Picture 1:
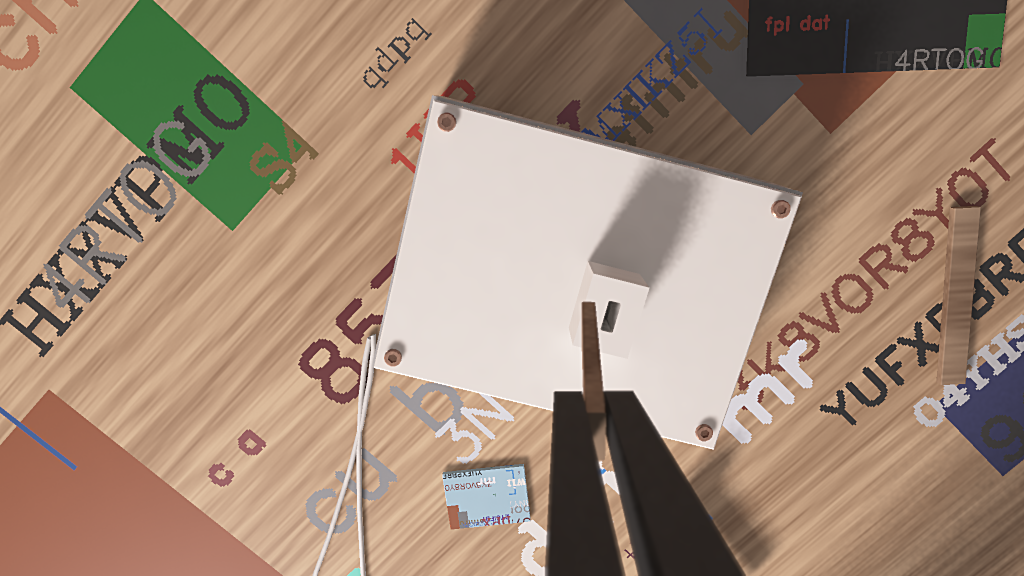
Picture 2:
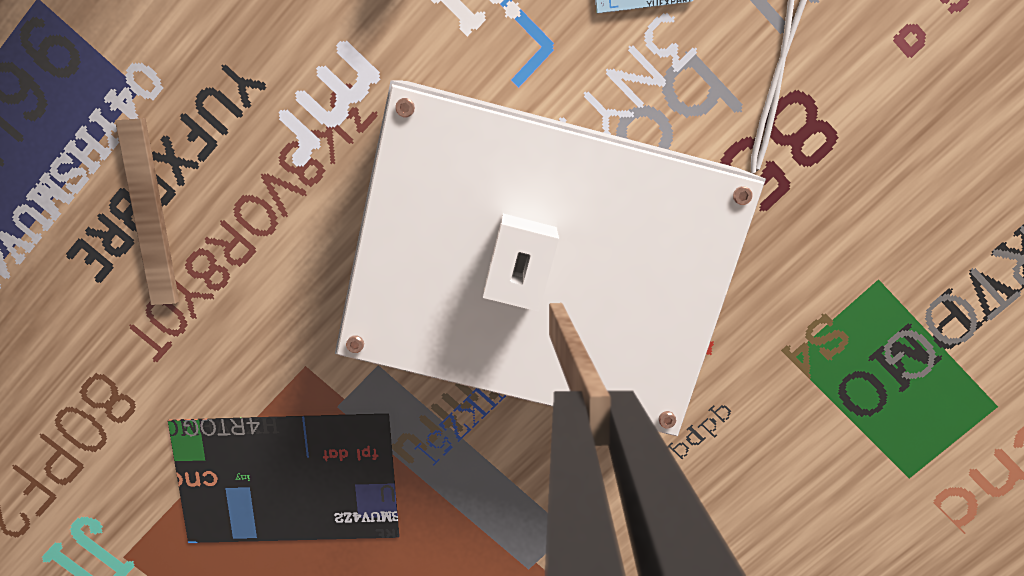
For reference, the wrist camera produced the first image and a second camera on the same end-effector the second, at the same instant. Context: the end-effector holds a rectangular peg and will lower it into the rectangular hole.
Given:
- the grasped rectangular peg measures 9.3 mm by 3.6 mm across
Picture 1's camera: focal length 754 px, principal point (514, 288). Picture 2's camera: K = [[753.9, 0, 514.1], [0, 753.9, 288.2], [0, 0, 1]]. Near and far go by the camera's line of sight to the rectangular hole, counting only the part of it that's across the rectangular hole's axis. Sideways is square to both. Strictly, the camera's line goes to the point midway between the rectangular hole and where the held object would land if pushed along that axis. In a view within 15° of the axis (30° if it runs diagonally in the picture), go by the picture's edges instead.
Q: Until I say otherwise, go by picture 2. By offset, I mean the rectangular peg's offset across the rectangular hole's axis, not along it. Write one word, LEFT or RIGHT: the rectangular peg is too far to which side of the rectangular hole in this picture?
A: RIGHT
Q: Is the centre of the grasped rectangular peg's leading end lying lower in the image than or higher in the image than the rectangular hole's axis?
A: lower
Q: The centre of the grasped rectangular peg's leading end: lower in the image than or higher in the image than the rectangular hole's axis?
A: lower
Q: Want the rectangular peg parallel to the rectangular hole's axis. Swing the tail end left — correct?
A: yes
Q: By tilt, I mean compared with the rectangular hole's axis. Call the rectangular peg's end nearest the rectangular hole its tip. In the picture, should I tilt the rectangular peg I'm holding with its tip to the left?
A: No
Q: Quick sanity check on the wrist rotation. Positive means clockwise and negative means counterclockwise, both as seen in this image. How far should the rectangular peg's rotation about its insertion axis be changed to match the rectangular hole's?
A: 15°
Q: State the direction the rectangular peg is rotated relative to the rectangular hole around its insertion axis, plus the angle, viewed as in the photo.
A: counterclockwise, 15°
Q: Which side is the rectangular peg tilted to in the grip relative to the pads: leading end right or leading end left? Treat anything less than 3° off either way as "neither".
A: left
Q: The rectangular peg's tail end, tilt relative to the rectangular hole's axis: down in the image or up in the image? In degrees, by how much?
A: up, 2°
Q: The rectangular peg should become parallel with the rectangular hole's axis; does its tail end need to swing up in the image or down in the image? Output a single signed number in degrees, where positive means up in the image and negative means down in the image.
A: -2
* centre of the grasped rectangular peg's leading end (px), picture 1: (588, 318)
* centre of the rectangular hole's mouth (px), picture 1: (610, 316)
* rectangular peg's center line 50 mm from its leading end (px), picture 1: (592, 398)
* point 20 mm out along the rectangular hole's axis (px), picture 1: (619, 337)
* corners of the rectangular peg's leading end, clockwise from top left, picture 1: (581, 301), (595, 301), (595, 335), (581, 335)
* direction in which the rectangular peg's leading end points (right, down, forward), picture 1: [0.08, -0.27, 0.96]
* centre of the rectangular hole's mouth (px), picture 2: (520, 268)
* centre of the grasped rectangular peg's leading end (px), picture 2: (556, 320)
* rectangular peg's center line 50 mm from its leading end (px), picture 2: (585, 388)
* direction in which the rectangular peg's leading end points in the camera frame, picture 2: [-0.06, -0.23, 0.97]
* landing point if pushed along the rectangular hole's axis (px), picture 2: (552, 292)
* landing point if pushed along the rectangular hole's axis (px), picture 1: (579, 293)
